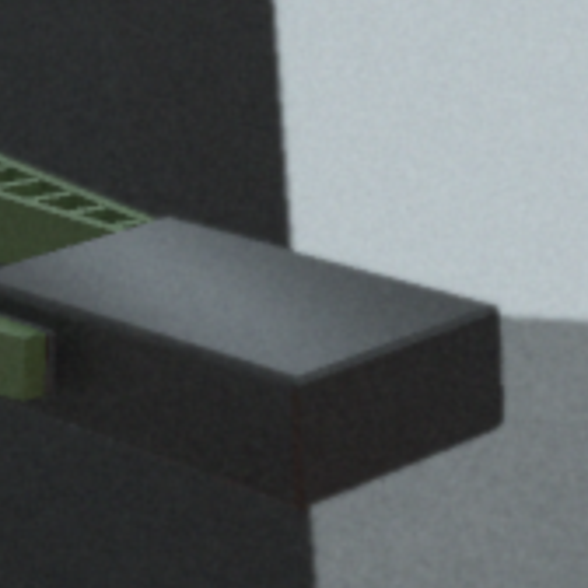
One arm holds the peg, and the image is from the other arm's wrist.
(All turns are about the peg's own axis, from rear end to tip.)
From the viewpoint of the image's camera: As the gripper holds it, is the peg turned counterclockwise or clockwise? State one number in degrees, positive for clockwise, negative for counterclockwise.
-5
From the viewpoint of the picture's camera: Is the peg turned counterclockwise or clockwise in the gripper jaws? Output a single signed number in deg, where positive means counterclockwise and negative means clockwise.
5
